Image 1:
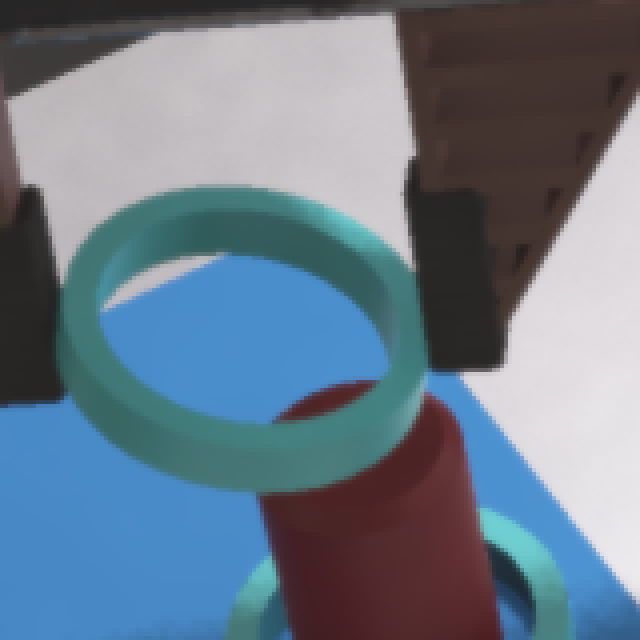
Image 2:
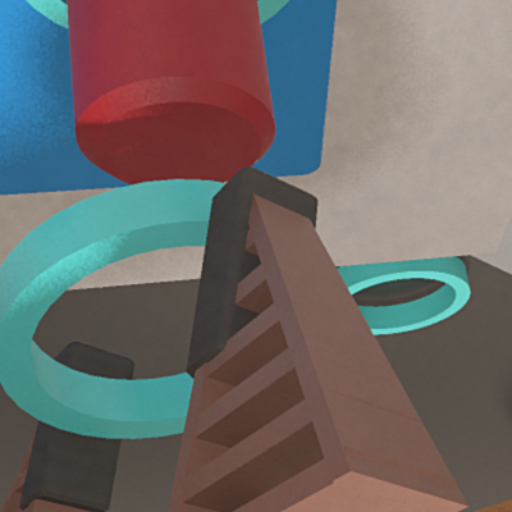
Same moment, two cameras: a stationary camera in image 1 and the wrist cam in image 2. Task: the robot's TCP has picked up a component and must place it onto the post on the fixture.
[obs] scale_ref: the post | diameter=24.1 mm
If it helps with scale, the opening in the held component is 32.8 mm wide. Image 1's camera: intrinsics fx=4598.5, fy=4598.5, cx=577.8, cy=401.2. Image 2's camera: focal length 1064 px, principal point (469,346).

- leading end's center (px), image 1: (241,359)
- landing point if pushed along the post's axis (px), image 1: (265,458)

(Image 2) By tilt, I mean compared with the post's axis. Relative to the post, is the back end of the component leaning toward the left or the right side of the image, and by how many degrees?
Toward the right side, 7 degrees

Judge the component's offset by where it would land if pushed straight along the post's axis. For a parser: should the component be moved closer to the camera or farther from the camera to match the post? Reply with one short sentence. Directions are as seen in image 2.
It should be moved closer to the camera.

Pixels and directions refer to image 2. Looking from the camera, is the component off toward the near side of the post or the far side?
Far side
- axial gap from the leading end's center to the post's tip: 15.7 mm
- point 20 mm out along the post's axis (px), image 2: (194,295)
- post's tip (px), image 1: (354,444)
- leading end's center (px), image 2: (162,298)
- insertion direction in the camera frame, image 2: [-0.18, -0.92, 0.35]
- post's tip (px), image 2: (179,149)

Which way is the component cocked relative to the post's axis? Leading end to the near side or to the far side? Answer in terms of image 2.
far side

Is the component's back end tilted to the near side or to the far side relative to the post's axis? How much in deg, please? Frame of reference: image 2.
near side, 16°
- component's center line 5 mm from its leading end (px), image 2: (170,328)

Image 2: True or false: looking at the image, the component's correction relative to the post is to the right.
True

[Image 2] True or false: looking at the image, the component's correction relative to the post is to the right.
True
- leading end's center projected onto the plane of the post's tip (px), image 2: (152,190)
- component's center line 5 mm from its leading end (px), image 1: (246,326)
